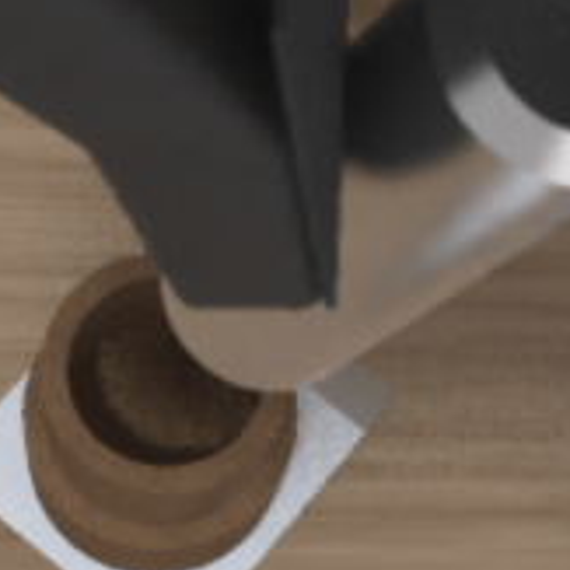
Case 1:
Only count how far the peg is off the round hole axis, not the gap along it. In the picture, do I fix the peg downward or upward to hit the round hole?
Fix it downward in the picture.

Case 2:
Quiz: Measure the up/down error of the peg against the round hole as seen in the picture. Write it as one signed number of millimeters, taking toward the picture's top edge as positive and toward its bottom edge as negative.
+0.8 mm

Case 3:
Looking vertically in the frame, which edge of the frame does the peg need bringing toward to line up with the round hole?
The bottom edge

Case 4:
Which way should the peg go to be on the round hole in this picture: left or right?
left

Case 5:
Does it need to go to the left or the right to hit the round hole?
left

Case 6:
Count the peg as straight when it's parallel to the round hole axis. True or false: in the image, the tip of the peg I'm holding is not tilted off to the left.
False

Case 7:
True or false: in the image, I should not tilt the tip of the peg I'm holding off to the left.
True
